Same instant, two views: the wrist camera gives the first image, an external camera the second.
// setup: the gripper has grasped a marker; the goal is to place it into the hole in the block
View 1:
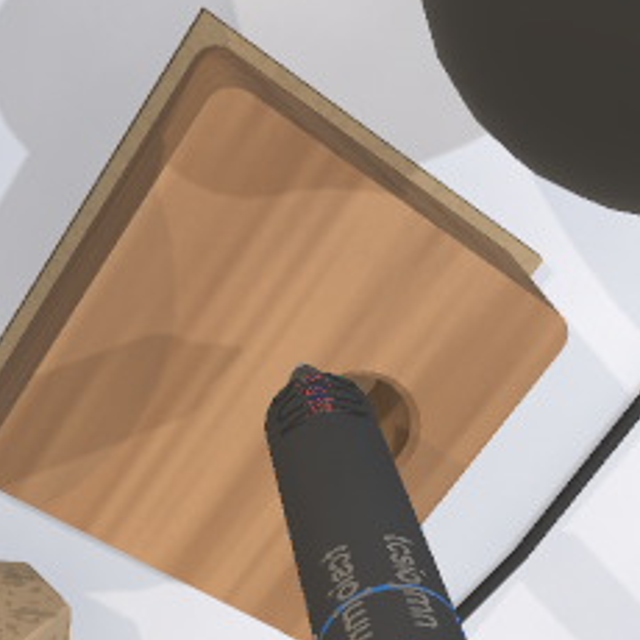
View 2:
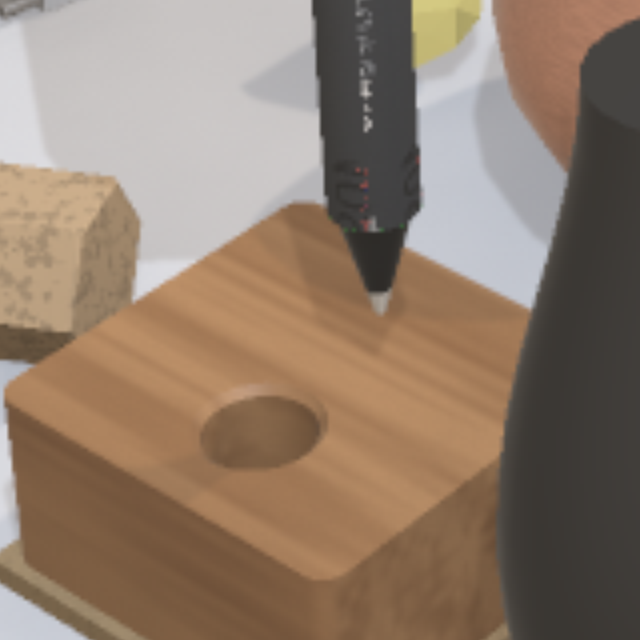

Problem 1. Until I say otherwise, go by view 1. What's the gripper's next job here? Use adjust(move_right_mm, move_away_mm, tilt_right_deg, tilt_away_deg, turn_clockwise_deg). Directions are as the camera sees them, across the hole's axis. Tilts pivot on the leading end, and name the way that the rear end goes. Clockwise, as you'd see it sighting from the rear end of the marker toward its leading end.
adjust(3.9, 16.2, 0, 0, 0)
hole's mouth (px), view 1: (357, 431)
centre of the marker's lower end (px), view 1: (300, 365)
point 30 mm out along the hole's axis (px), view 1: (400, 547)
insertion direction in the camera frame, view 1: [-0.17, -0.53, 0.83]
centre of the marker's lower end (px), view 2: (380, 312)
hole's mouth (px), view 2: (259, 426)
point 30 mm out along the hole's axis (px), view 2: (243, 224)
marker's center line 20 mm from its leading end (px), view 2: (372, 177)
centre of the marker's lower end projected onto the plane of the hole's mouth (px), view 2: (384, 385)
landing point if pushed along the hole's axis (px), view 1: (289, 330)
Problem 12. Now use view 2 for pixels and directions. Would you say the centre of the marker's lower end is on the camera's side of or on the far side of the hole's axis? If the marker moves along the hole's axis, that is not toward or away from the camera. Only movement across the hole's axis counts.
far side
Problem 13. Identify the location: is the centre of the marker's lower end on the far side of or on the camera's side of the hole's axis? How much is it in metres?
0.0056 m to the far side
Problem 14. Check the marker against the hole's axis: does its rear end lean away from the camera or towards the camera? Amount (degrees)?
0°
